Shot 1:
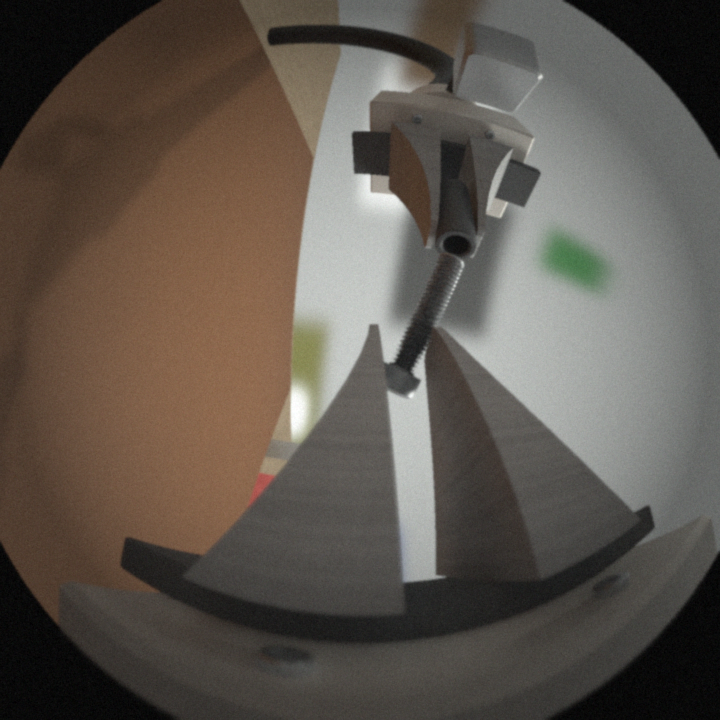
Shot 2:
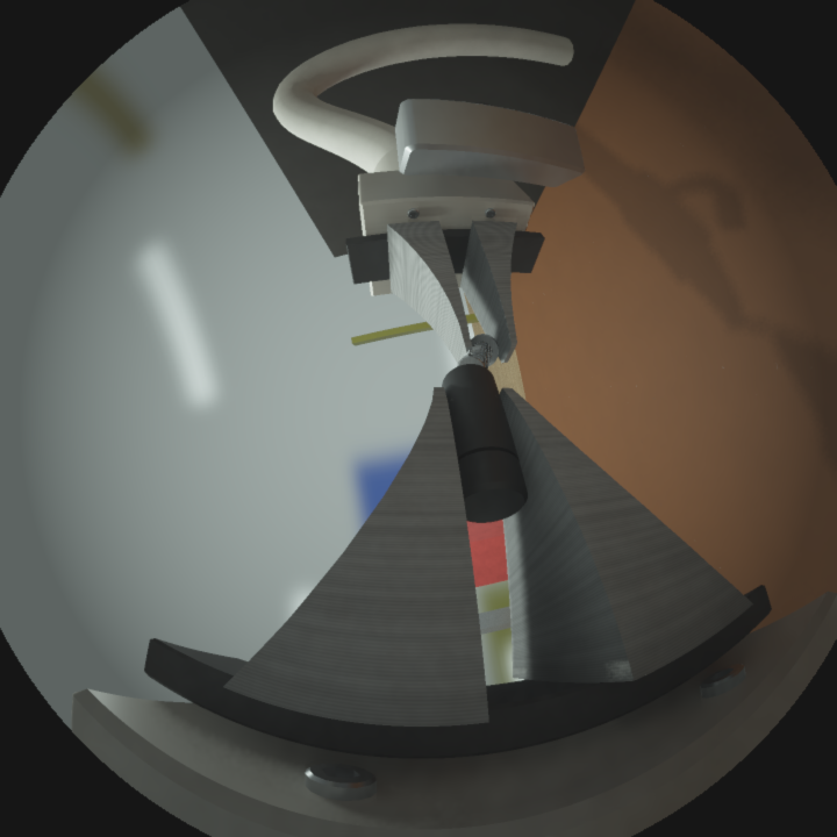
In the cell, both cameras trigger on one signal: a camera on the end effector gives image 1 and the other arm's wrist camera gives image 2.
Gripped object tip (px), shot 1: [451, 260]
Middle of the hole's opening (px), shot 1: [456, 246]
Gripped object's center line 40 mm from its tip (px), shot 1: [392, 386]
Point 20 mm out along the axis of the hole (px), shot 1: [457, 299]
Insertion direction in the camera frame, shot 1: [0.19, -0.92, 0.34]
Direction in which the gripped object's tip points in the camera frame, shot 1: [0.44, -0.90, -0.04]
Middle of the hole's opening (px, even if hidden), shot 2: [468, 385]
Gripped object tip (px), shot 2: [470, 371]
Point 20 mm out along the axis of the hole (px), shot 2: [459, 345]
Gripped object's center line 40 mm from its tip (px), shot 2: [483, 349]
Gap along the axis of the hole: 6 mm
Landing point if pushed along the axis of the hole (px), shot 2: [474, 385]
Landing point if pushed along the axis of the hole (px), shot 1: [451, 245]

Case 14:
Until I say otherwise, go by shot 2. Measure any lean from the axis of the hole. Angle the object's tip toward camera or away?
away

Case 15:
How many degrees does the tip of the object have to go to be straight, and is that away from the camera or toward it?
25°, away from the camera

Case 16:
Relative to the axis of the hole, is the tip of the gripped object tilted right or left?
Left

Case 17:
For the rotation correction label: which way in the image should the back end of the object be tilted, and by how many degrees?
Left, 10°

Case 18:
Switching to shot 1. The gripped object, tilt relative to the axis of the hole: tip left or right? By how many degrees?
Right, 21 degrees

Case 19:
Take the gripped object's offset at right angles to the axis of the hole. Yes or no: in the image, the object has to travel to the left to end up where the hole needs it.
No
